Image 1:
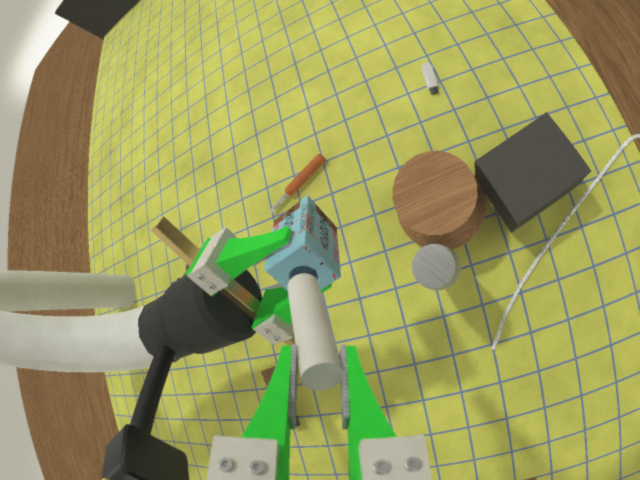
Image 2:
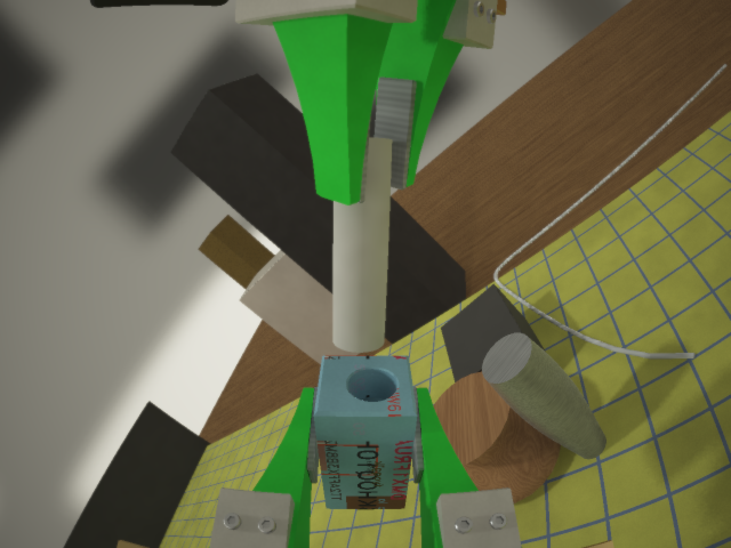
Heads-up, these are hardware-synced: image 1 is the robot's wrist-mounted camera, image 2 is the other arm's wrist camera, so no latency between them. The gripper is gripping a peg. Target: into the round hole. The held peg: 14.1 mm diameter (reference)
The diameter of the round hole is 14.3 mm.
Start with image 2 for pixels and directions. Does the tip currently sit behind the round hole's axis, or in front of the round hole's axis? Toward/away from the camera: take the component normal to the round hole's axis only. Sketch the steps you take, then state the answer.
Image 2: tip at [358, 340], round hole at [372, 383]
Image 1: tip at [303, 286], round hole at [303, 278]
Let g be the gap along the axis, d the offset away from image 2's camera, and s the offset to the right in image 2
s ≈ -3.9 mm
In image 2 it looks 11.7 mm out along the axis: 0.75 g + 0.67 d + 0.02 s = 11.7
In image 1 it looks 3.8 mm out along the axis: 0.62 g - 0.53 d + 0.57 s = 3.8
Solving: g = 12.6 mm, d = 3.4 mm
Answer: Behind
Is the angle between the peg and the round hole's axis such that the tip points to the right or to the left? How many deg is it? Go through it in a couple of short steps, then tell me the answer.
Tip at [358, 340]
30 mm back along its center line: [361, 232]
If it were straight, that would be at [357, 238]
The difference has a component of 3.1 px to the right
At about 4.06 px/mm, that's 3.1 / 4.06 = 0.8 mm
Its back end leans asin(0.8 / 30) = 2° that way, so its tip points to the left
Answer: 2° left
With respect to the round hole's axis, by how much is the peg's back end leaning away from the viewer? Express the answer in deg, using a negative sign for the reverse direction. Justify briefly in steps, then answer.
If it were straight, the peg would be seen about 54° from end-on
It's seen about 64° from end-on
Its back end leans 64 - 54 = 10° away from the viewer, so its tip points toward the viewer
Answer: 10
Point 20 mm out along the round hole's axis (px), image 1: [302, 306]
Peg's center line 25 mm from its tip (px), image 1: [310, 322]
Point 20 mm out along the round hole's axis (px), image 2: [373, 325]
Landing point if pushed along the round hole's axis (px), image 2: [359, 375]
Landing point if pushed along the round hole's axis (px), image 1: [304, 269]
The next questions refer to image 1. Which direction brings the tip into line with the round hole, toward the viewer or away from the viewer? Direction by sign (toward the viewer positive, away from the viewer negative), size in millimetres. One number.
-5.2
